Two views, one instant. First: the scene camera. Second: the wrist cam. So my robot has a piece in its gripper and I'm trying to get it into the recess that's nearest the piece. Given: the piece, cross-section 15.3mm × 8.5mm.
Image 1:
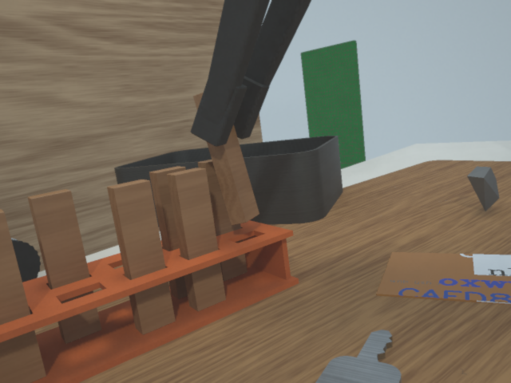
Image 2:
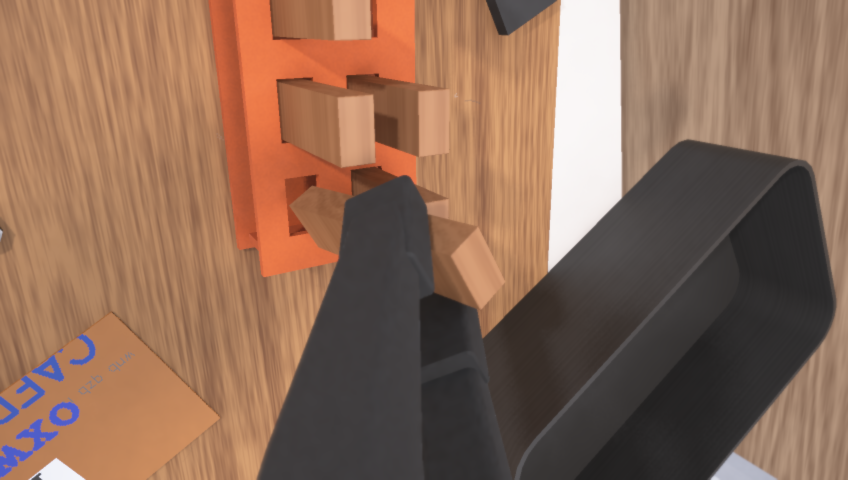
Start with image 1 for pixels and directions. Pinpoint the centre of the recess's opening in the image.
(246, 236)

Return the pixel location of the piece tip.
(245, 219)

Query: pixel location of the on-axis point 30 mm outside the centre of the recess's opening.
(238, 177)

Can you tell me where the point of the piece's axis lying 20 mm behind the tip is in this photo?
(234, 180)

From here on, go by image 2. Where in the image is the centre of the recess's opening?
(304, 205)

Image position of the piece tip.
(315, 216)

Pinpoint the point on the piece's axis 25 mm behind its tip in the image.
(367, 233)

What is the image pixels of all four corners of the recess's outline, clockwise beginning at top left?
(284, 178), (319, 174), (322, 230), (289, 236)

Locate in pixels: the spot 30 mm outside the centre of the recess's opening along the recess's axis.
(347, 235)

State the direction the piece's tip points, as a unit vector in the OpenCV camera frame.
[-0.64, -0.19, 0.75]

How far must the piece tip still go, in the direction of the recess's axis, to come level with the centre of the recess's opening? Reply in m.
0.0086 m

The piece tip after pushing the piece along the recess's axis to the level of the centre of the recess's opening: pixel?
(303, 209)

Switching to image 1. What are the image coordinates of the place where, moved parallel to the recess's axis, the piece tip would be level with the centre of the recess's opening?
(248, 236)

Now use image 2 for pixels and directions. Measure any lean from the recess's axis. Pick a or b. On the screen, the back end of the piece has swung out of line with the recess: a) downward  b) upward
b

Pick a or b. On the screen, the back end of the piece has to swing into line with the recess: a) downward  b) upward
a

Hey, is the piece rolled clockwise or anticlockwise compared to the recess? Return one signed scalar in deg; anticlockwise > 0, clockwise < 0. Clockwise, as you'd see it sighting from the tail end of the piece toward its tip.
29

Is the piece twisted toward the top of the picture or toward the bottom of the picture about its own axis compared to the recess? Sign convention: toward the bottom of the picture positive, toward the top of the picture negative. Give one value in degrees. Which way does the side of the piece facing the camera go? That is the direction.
29

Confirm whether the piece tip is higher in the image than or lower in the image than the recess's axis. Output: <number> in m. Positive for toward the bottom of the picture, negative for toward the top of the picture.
0.0010

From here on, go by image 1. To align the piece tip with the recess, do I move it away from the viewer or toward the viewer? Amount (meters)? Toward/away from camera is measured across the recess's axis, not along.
0.0004 m toward

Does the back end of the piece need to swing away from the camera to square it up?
No

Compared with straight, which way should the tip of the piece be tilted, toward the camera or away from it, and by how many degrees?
Away from the camera, 5°
